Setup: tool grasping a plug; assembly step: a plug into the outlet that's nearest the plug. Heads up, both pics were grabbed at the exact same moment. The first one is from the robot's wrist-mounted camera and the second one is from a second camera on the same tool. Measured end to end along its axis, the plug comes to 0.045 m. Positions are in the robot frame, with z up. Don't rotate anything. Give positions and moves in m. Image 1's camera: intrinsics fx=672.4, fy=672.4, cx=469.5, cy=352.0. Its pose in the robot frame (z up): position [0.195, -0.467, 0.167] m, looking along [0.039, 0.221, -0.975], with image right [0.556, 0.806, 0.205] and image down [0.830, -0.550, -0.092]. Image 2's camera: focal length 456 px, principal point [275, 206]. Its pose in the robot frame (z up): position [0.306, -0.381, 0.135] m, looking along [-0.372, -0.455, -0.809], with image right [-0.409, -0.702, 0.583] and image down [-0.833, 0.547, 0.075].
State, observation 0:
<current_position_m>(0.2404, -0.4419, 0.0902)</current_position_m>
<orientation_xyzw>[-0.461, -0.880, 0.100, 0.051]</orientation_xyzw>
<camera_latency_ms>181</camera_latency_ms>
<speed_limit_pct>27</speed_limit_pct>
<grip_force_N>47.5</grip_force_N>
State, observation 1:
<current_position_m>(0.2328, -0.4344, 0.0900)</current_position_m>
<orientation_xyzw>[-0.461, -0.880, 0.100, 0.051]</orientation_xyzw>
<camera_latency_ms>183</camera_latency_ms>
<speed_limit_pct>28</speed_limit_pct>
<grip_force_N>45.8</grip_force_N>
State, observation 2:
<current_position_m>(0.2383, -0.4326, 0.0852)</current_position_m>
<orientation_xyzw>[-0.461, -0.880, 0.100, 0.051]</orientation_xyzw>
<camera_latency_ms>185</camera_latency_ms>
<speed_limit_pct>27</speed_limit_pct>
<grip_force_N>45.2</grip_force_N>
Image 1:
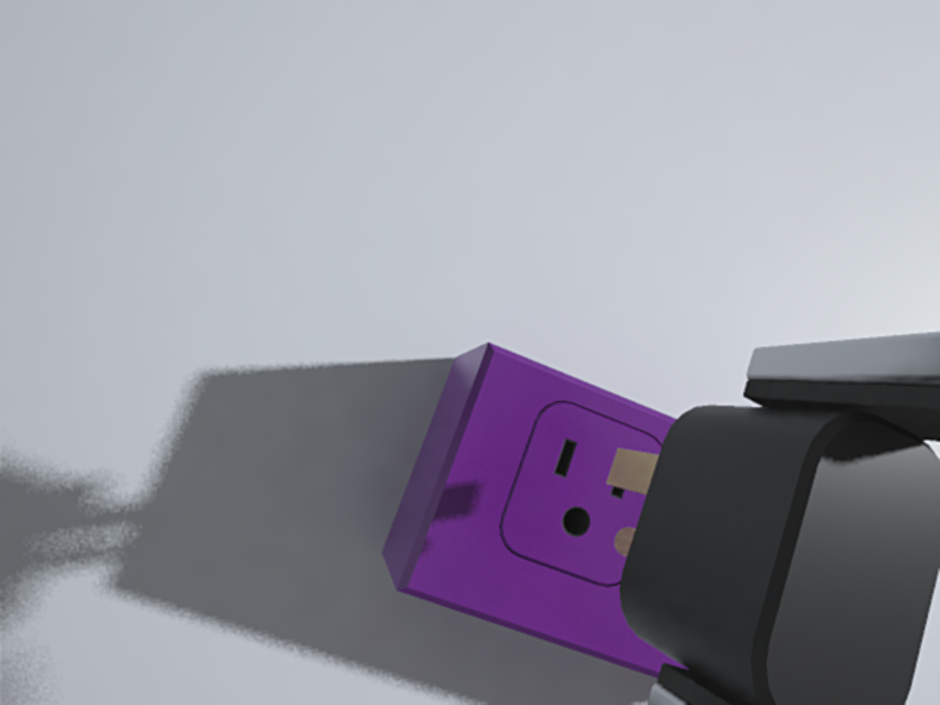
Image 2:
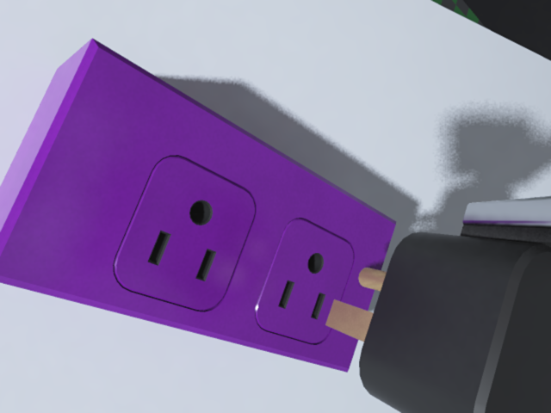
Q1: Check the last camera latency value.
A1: 185 ms
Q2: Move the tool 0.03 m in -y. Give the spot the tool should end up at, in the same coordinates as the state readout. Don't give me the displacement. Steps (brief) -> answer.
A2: Now at (0.2383, -0.4326, 0.0852)
Move by (0.0000, -0.0300, 0.0000)
x: 0.2383 + 0.0000 = 0.2383
y: -0.4326 - 0.0300 = -0.4626
z: 0.0852 + 0.0000 = 0.0852
So: (0.2383, -0.4626, 0.0852)
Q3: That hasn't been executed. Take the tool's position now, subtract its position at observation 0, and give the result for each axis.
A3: (-0.0021, 0.0093, -0.0050)
